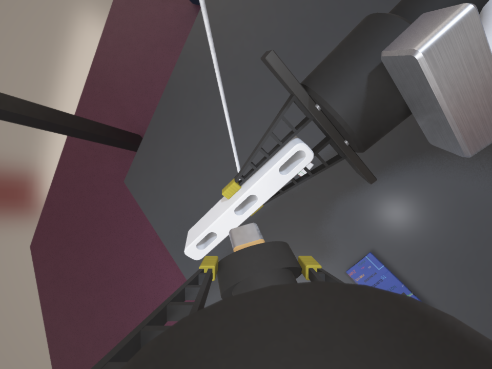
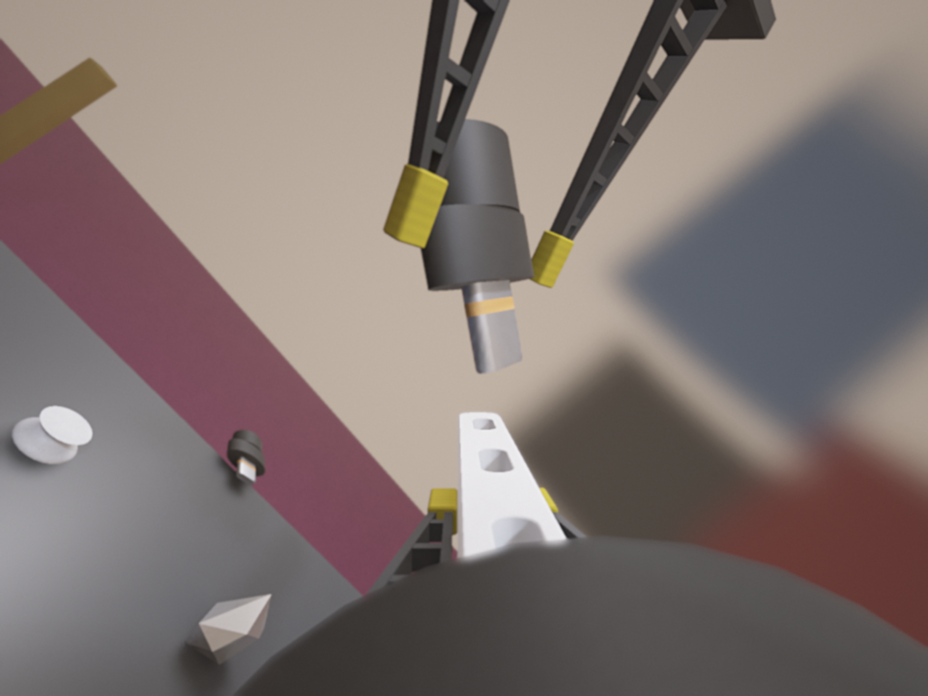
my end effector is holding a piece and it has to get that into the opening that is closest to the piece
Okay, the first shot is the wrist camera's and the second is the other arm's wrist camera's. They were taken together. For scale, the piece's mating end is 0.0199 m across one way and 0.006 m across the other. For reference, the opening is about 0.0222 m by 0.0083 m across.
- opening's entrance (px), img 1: (246, 205)
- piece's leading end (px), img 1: (242, 228)
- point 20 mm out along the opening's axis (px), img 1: (249, 221)
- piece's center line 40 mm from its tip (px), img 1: (262, 282)
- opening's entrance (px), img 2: (494, 459)
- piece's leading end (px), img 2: (500, 366)
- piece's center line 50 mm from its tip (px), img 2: (469, 184)
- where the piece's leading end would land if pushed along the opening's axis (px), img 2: (500, 454)
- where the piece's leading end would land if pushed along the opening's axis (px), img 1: (240, 207)
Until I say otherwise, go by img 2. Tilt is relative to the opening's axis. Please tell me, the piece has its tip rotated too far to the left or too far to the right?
Too far to the right.
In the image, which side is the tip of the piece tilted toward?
Right
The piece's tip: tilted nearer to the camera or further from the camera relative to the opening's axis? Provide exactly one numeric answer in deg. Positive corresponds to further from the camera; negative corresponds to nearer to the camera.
4.1
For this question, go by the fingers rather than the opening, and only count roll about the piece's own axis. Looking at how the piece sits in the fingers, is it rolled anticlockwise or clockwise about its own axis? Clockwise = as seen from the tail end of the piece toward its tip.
anticlockwise
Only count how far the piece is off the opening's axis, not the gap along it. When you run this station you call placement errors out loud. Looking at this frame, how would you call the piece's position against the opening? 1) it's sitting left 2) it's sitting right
2
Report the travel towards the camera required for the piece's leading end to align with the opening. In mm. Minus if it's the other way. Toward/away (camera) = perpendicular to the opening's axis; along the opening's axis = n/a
4.8
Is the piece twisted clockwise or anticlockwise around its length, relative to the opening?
clockwise
